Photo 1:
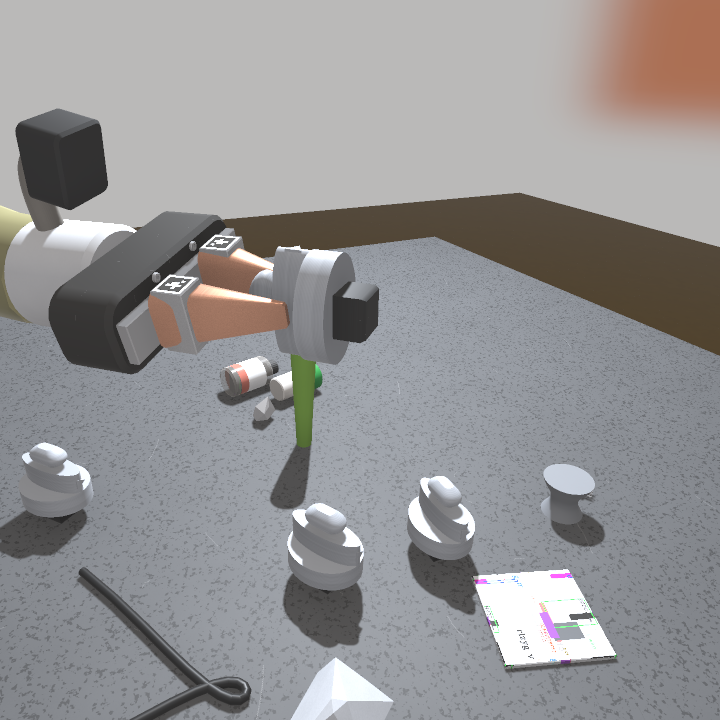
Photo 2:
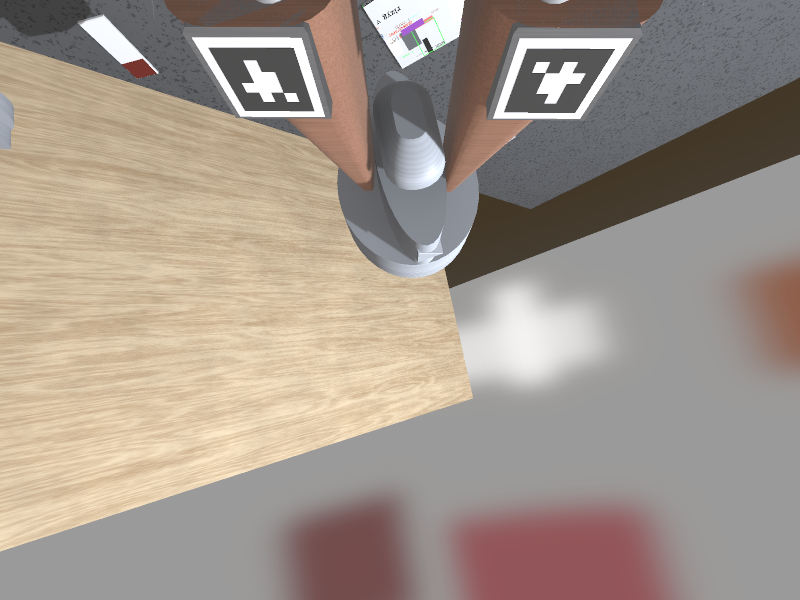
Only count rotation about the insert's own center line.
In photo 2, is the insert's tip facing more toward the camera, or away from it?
Away

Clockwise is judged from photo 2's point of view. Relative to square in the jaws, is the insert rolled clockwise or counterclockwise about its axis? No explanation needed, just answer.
Counterclockwise
